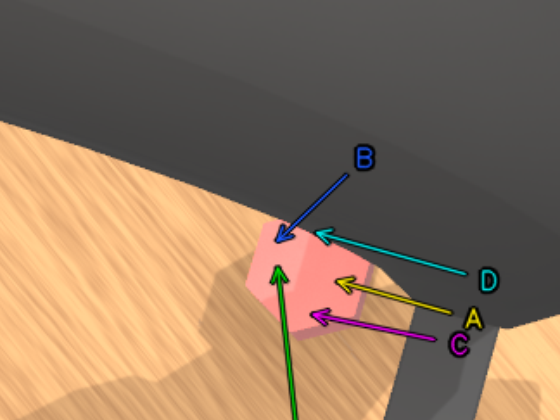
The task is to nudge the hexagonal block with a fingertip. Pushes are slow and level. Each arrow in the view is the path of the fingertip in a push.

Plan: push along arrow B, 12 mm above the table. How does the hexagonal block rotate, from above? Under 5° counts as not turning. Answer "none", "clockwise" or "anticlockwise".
anticlockwise
